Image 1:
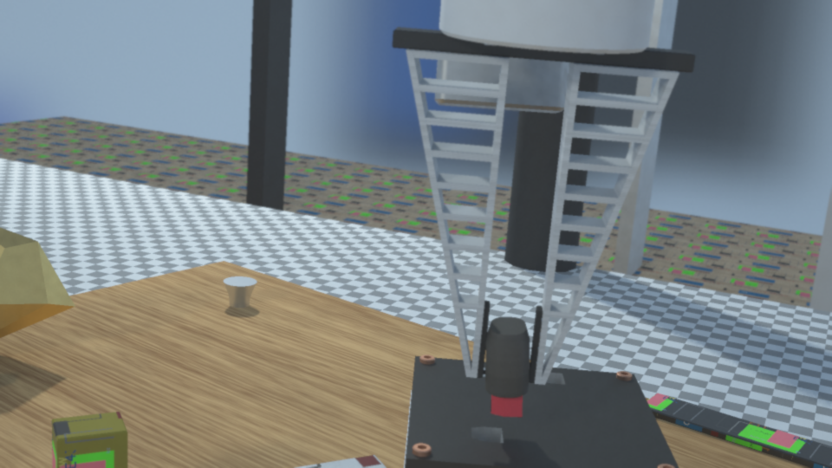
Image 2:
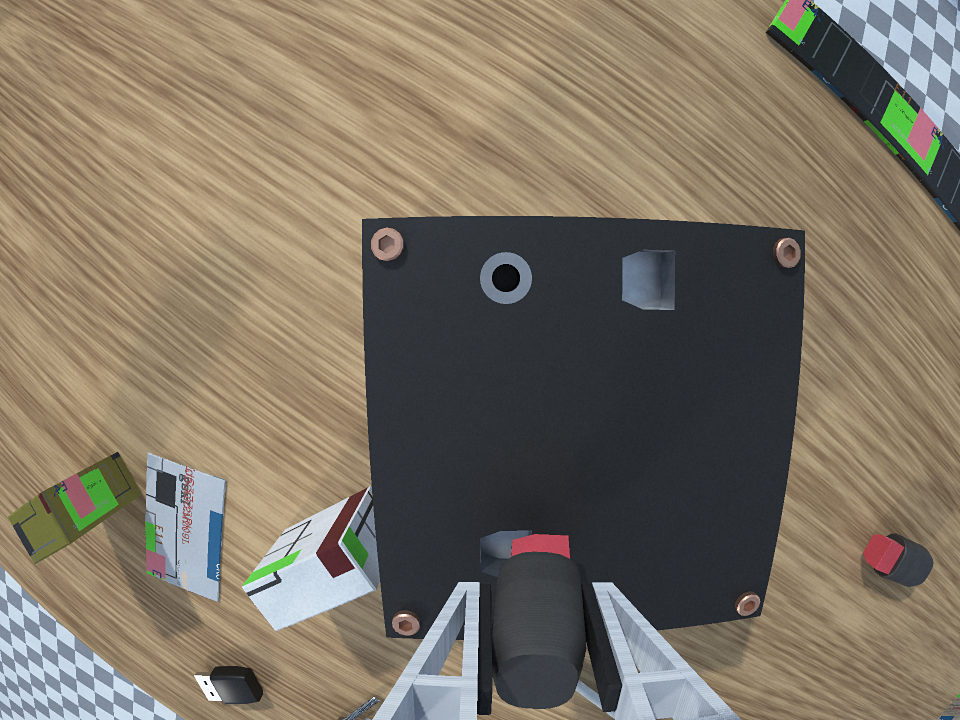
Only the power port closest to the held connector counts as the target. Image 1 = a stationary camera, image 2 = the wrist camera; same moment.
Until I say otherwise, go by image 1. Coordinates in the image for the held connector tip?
(506, 408)
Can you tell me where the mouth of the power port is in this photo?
(487, 434)
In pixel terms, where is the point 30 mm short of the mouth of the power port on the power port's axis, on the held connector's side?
(494, 358)
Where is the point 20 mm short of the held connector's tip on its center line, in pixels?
(507, 361)
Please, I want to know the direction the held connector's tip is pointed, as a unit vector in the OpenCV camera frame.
[0.02, 0.93, 0.38]
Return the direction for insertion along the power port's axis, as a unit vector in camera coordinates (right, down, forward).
[-0.08, 0.97, 0.24]
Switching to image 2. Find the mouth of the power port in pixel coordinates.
(505, 555)
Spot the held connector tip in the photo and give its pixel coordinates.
(538, 557)
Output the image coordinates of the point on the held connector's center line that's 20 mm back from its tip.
(537, 622)
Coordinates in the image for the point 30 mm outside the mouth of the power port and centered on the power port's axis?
(510, 633)
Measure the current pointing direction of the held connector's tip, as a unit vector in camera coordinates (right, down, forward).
[0.07, -0.29, 0.95]
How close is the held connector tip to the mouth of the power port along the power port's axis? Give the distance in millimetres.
9 mm
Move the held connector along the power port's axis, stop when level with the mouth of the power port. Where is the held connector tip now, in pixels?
(535, 537)
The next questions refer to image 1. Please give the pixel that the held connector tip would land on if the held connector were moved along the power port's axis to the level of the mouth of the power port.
(504, 430)
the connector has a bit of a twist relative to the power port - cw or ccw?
cw
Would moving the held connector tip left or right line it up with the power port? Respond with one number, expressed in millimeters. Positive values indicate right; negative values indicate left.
-6
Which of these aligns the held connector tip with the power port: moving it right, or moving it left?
left
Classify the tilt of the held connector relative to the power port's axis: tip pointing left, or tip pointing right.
right
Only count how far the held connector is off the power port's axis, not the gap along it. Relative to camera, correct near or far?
Near
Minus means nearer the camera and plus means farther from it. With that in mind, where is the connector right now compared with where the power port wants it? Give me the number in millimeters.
+5 mm
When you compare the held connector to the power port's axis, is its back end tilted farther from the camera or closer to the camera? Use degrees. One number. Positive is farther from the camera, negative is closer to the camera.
-8.7
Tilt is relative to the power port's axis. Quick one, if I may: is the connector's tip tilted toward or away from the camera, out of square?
Away
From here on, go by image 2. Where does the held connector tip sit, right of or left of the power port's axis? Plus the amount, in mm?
7 mm right
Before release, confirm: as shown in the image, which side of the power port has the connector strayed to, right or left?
Right
